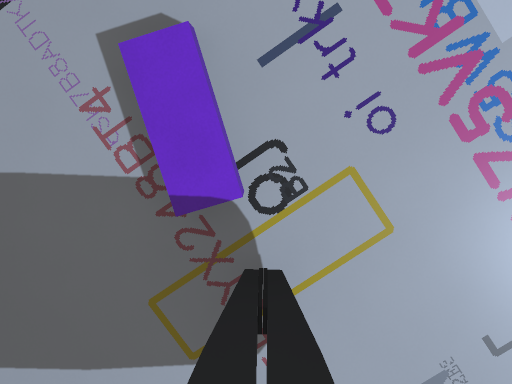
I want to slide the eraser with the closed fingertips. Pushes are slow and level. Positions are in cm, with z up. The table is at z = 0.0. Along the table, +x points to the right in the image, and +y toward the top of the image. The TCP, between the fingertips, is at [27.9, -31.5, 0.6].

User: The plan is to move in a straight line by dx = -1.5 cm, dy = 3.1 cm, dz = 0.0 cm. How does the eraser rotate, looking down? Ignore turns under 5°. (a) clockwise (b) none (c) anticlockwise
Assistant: b

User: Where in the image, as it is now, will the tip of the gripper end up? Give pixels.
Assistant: [217, 192]

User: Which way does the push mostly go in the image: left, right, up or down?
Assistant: up

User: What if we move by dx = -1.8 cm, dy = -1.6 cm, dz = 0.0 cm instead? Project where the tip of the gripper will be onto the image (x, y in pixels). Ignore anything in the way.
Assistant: [211, 324]
